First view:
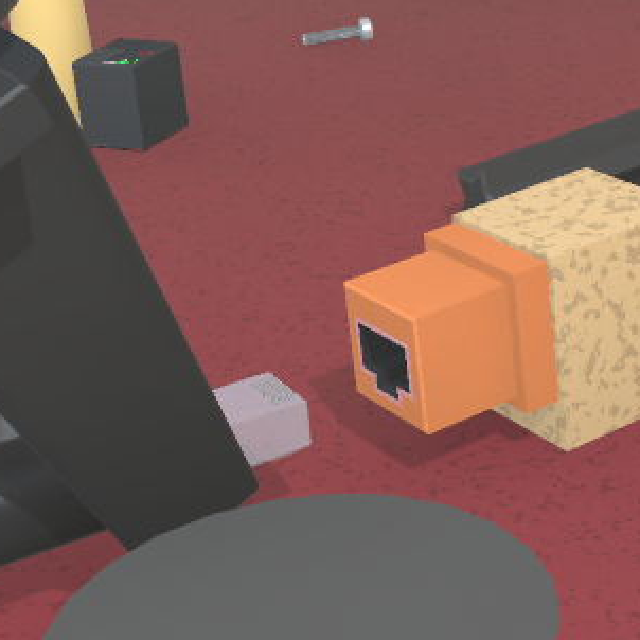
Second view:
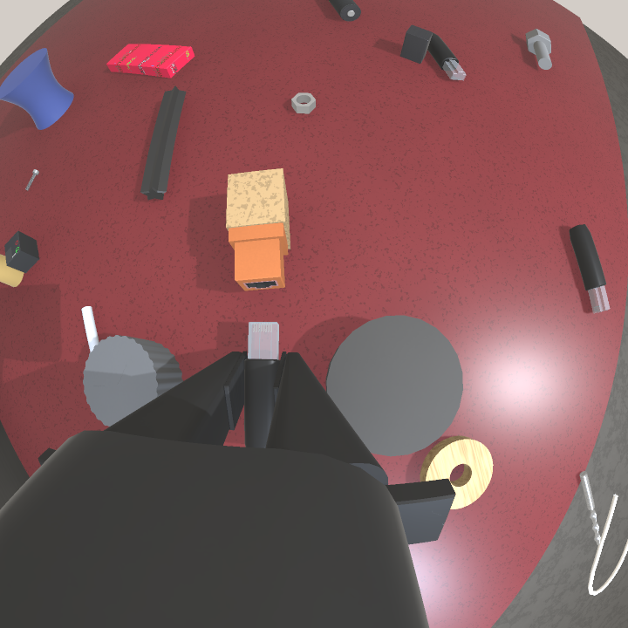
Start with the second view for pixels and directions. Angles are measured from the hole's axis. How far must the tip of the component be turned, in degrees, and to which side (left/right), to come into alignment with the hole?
4.4 degrees, left

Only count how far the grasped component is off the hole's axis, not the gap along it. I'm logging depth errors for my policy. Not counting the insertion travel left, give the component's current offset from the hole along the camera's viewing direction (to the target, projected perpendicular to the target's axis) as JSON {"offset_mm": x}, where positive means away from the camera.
{"offset_mm": 1.7}
